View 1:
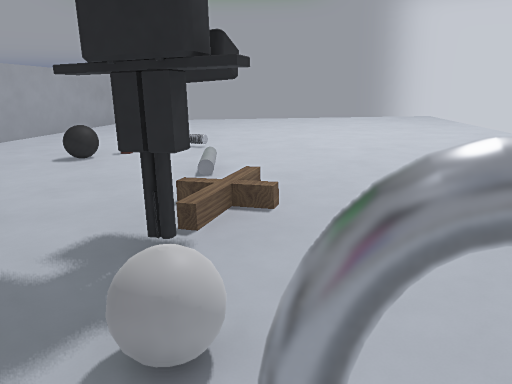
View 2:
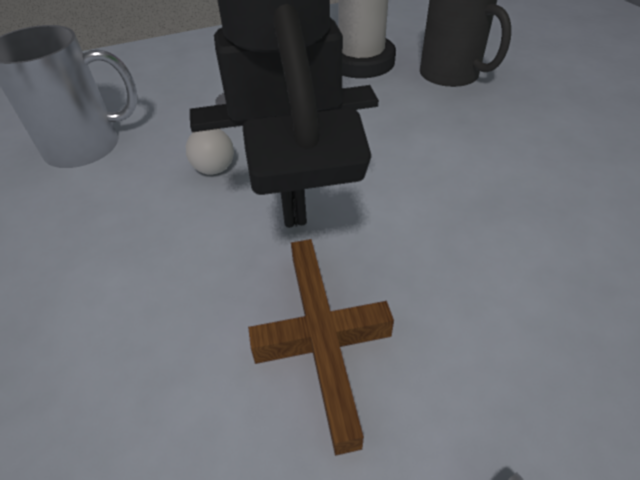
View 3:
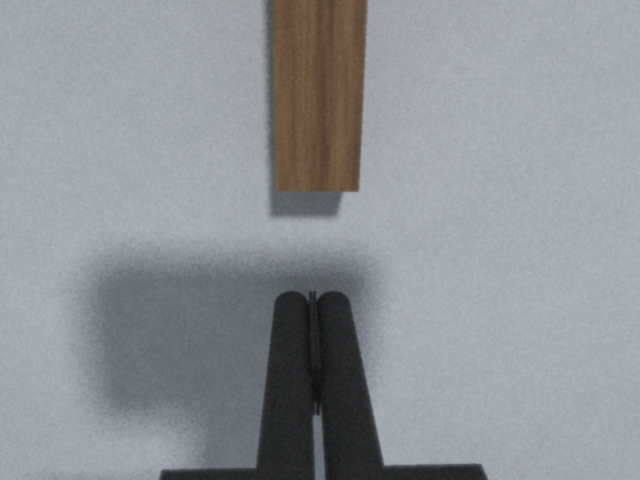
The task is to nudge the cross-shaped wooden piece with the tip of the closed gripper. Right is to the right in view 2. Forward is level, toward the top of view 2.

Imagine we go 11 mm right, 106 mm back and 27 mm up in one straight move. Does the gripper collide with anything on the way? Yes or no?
Yes
